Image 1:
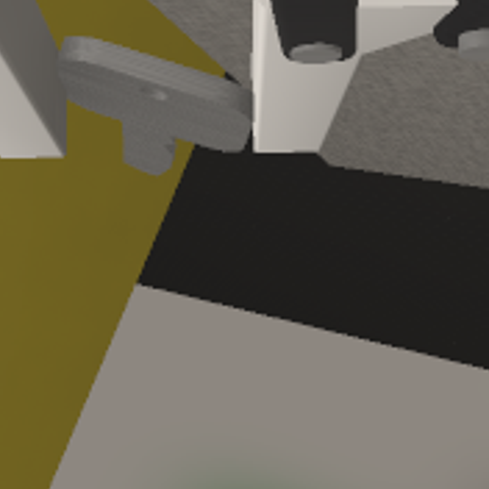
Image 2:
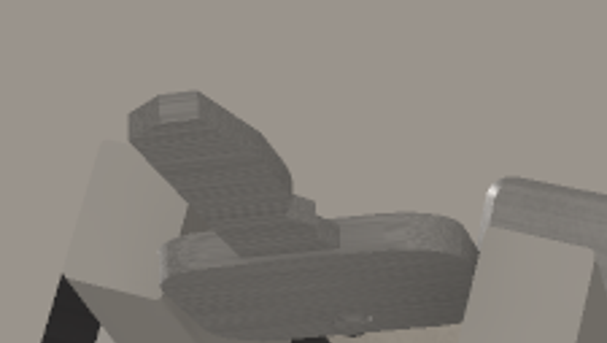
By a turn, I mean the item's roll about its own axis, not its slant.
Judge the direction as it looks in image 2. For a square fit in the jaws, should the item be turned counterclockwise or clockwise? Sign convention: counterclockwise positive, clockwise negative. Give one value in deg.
-17.9
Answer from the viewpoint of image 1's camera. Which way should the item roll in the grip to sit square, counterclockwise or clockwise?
Counterclockwise
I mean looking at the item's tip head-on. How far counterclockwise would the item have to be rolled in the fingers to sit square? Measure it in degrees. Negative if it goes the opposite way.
-17.9
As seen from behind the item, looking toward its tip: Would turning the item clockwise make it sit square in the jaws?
No
